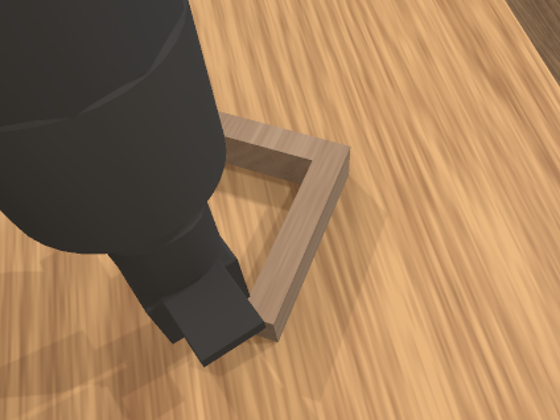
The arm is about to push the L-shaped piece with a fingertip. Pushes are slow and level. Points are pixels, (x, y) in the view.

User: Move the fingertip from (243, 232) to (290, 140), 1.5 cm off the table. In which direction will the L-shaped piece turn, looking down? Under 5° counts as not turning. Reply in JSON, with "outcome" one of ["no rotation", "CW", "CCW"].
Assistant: {"outcome": "no rotation"}
